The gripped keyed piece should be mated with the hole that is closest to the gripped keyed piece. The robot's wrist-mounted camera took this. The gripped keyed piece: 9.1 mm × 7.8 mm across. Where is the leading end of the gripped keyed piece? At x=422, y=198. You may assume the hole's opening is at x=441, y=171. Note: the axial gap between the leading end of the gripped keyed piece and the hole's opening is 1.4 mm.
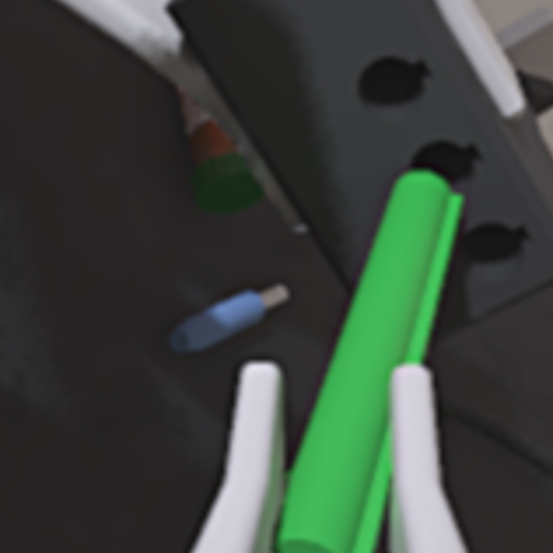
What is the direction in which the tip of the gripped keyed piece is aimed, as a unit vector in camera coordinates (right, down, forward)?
[0.22, -0.35, 0.91]

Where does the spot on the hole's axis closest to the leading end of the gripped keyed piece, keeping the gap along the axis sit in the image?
x=442, y=176

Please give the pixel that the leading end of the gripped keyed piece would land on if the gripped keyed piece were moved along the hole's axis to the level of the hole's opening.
x=422, y=194

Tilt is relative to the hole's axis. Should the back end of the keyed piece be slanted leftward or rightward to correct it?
It should be slanted rightward.

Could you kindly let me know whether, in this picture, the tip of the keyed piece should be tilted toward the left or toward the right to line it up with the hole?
The tip should be tilted toward the left.

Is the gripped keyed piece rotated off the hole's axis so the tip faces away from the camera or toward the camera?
Toward

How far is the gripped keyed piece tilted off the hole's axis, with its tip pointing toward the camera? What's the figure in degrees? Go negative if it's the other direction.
+5.8

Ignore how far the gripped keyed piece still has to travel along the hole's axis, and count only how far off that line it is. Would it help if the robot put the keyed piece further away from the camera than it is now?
No

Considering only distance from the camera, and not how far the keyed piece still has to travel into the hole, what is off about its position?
It is too far from the camera

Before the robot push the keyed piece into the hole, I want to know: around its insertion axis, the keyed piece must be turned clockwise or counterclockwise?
Counterclockwise

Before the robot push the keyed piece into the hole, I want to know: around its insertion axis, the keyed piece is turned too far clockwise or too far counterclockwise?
Too far clockwise
